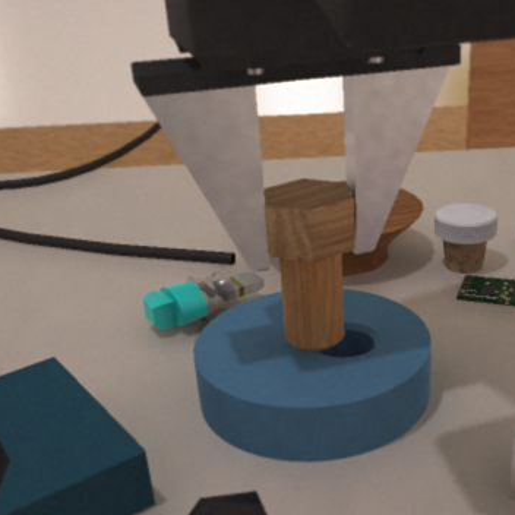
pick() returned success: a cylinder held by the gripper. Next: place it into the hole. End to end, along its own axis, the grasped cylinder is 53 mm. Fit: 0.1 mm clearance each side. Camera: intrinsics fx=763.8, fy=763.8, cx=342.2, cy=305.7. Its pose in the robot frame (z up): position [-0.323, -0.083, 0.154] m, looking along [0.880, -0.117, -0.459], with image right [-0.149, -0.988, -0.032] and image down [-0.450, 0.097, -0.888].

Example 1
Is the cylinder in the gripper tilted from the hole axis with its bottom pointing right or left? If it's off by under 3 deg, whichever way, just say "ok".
ok
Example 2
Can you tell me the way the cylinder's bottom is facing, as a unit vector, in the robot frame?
[0.00, 0.00, -1.00]
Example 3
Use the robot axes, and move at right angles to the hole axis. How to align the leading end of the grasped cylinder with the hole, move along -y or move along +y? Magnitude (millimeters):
-y, 10 mm
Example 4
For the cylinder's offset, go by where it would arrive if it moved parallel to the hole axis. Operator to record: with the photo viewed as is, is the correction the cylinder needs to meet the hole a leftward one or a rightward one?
Rightward
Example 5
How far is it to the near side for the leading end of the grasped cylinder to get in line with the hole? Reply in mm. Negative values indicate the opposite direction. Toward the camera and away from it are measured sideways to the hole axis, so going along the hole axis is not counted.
-1
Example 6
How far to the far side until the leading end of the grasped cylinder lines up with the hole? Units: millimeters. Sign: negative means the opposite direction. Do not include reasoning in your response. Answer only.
1
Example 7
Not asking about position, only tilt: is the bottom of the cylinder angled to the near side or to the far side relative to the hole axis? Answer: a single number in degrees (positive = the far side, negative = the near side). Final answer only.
0.2
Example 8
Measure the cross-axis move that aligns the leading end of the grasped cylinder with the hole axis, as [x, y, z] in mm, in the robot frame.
[0.3, -10.3, 0.0]
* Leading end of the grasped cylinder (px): (315, 339)
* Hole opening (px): (344, 339)
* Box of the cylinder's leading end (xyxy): [291, 327, 338, 351]
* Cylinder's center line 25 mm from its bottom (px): (311, 273)
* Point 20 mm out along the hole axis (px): (342, 287)
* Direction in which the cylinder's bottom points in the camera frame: [0.03, 0.89, 0.46]
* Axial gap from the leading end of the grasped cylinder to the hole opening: 1 mm
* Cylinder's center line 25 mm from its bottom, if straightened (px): (311, 273)
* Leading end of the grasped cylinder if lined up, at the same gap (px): (344, 335)
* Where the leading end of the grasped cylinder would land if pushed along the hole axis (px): (315, 342)
